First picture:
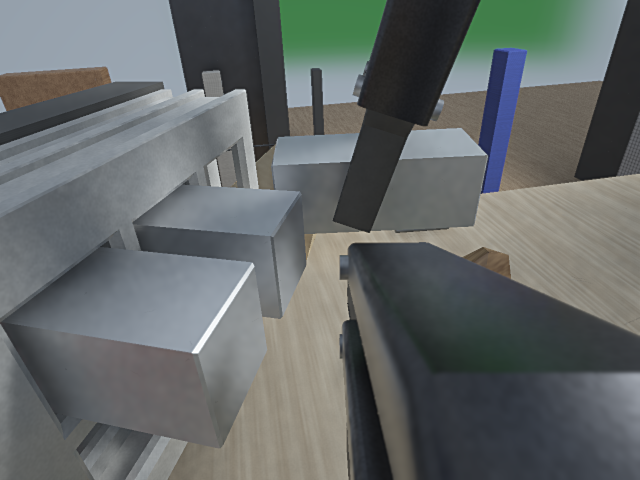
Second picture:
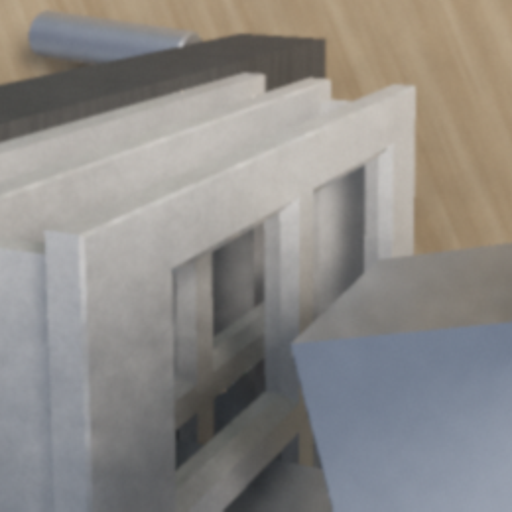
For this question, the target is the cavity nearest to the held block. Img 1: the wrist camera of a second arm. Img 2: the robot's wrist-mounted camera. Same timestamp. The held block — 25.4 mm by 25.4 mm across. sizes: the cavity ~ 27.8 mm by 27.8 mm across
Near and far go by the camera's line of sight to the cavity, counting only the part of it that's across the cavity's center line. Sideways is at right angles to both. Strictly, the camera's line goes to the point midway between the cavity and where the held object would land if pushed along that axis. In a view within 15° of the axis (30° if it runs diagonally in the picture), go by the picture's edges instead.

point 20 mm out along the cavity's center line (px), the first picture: (283, 195)

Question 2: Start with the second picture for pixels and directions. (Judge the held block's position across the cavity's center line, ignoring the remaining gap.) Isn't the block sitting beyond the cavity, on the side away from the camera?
No

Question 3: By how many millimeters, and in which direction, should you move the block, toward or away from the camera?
3 mm away from the camera

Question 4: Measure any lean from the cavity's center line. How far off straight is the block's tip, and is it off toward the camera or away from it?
7°, away from the camera

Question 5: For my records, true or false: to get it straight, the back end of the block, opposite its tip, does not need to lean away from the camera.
False
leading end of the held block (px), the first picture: (278, 185)
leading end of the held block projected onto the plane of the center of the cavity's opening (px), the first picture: (228, 182)
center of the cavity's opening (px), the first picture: (232, 191)
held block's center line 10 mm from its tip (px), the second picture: (433, 389)
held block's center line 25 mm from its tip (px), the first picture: (350, 181)
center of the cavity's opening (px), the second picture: (243, 344)
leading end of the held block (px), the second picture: (359, 394)
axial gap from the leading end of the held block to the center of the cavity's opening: 19 mm
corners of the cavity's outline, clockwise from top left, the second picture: (181, 279), (292, 214), (293, 396), (185, 498)

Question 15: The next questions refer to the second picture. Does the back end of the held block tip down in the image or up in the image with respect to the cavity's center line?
up

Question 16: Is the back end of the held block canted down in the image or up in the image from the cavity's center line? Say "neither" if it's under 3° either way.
up

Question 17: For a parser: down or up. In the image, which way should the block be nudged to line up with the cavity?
up

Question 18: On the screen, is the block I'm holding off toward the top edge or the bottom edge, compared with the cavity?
bottom
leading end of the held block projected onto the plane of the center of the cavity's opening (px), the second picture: (225, 371)
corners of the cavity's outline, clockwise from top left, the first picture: (207, 169), (241, 143), (251, 209), (222, 243)
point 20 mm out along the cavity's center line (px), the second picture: (382, 367)
